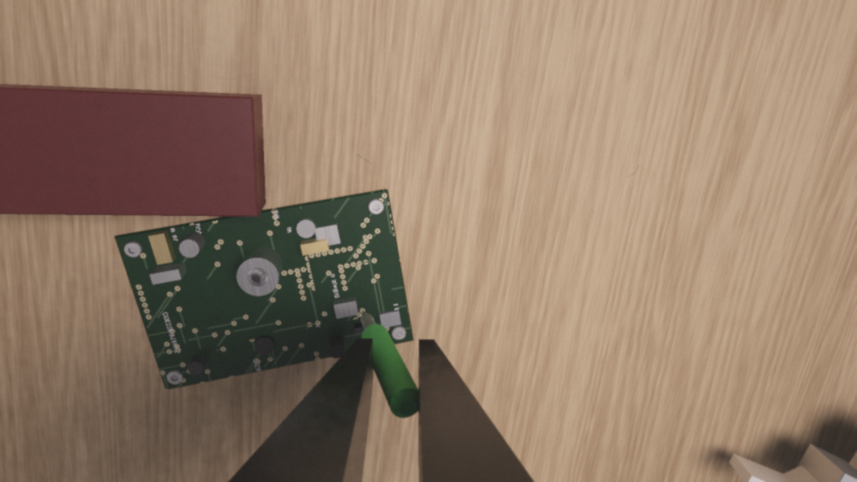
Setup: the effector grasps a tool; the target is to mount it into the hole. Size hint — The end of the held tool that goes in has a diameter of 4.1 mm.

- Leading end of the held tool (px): [363, 312]
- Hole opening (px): [257, 277]
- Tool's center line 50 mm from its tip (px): [398, 386]
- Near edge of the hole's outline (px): [258, 270]
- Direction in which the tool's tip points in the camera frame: [-0.29, -0.28, 0.91]
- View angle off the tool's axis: 26°
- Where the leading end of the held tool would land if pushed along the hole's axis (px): [362, 300]
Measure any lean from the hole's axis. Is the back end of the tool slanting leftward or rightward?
It slants rightward.
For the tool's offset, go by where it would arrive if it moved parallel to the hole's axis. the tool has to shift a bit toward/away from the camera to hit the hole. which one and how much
toward, 4 mm
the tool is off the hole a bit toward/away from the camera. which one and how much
away, 4 mm
